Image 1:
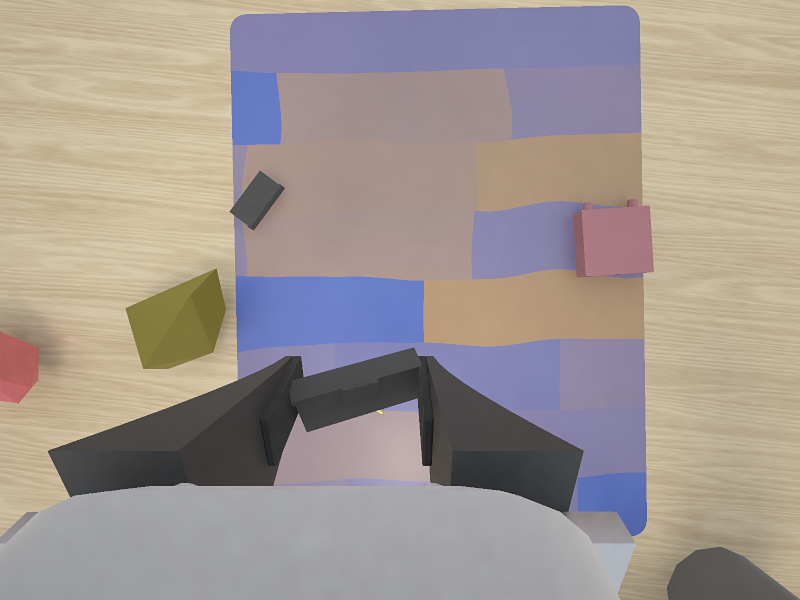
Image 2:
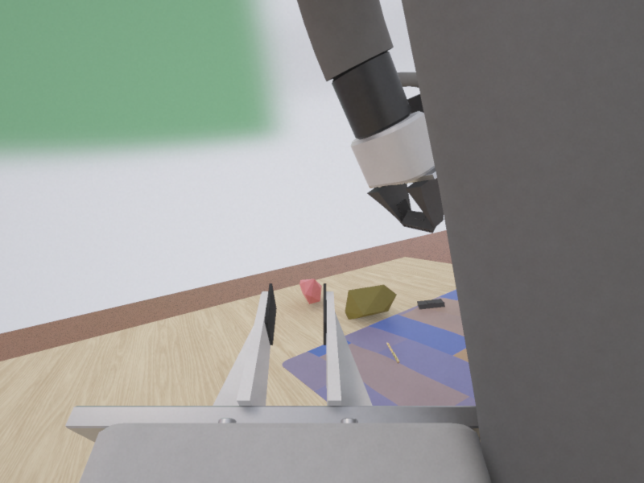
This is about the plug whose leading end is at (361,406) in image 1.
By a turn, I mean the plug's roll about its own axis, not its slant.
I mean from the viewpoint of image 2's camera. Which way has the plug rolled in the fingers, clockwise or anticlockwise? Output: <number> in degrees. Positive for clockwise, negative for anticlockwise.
19
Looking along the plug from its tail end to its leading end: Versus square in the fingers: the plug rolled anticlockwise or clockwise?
Anticlockwise
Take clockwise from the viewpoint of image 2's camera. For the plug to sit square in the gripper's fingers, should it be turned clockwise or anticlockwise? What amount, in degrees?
19 degrees anticlockwise
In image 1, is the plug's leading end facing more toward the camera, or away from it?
Away
